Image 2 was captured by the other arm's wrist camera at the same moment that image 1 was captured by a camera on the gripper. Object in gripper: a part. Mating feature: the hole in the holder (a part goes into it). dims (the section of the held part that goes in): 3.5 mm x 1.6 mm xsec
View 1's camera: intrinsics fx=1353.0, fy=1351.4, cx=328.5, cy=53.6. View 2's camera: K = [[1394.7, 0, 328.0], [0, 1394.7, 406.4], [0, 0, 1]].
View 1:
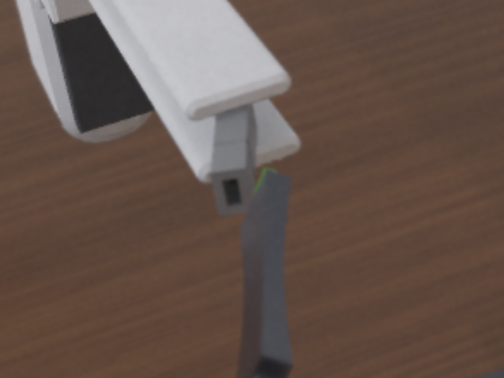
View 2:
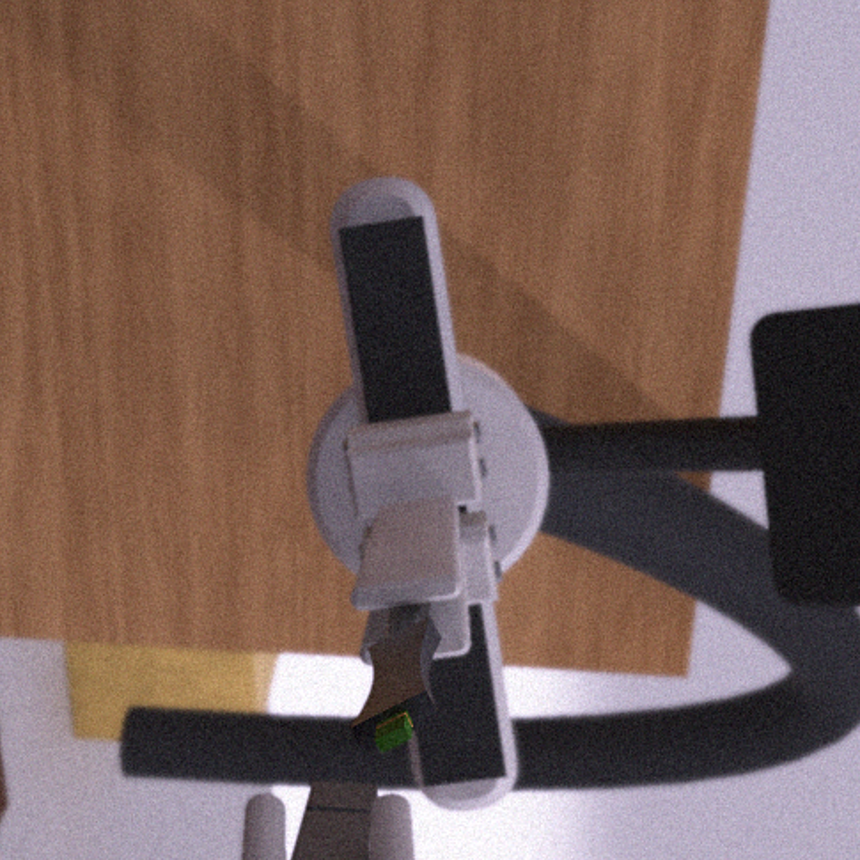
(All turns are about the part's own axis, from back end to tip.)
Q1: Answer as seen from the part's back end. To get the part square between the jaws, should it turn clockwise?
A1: No

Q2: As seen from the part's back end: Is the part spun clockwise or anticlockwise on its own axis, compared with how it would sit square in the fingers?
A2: Clockwise

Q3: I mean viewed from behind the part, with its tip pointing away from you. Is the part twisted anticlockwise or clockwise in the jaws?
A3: Clockwise

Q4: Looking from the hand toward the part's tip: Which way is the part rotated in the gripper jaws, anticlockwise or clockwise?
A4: Clockwise
